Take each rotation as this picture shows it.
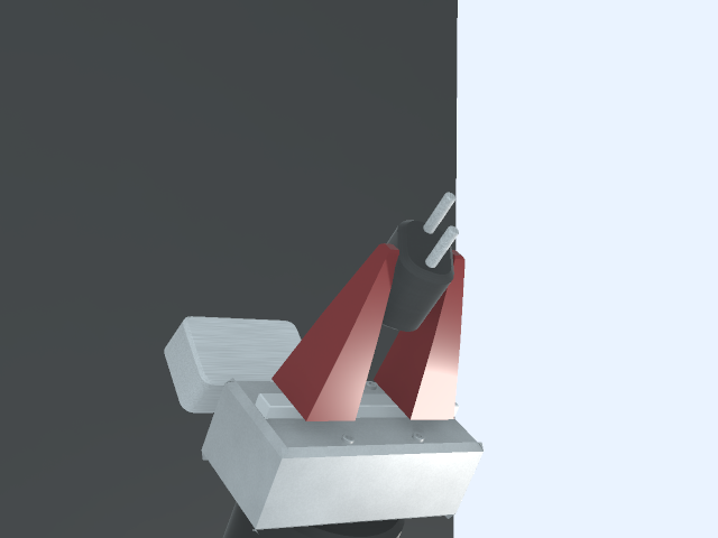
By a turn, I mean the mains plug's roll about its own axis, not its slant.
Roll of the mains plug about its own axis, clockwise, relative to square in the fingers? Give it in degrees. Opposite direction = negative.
+23
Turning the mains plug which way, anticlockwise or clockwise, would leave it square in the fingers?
anticlockwise
